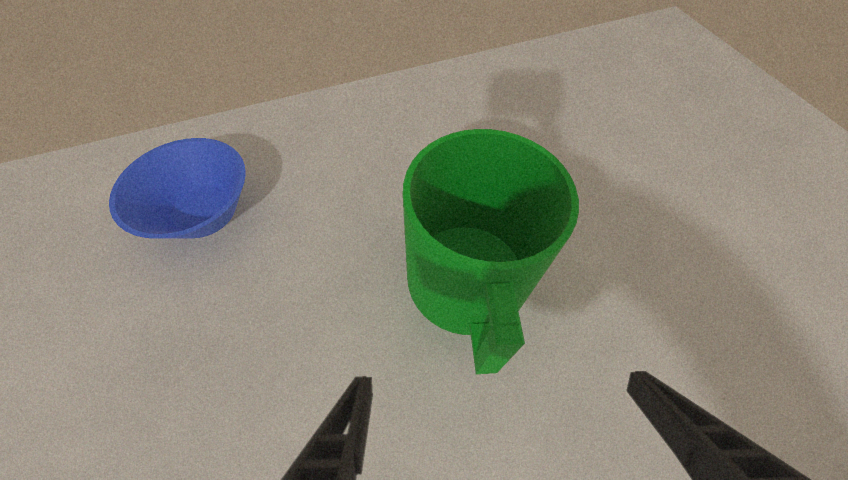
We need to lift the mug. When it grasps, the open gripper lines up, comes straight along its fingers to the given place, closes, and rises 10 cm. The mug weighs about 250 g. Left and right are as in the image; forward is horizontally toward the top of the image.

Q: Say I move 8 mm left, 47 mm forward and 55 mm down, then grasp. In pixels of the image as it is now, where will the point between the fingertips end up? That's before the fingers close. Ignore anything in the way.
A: (452, 299)

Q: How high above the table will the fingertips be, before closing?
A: 66 mm

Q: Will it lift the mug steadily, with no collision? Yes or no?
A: Yes
